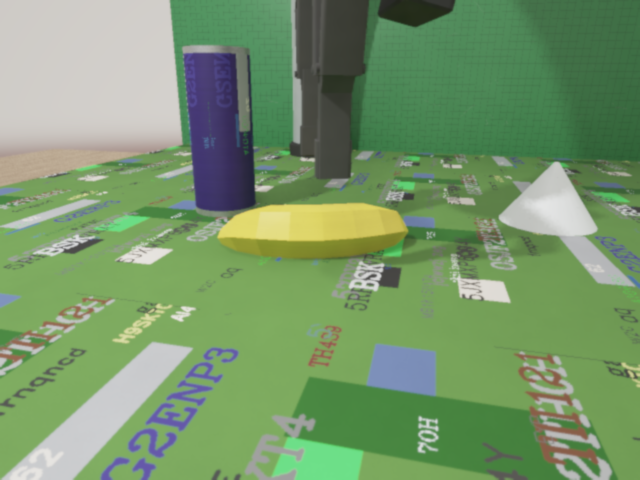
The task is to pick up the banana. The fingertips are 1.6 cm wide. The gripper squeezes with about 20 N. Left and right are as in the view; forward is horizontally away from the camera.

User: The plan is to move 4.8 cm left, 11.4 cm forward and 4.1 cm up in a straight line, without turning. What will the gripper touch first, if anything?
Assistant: Nothing
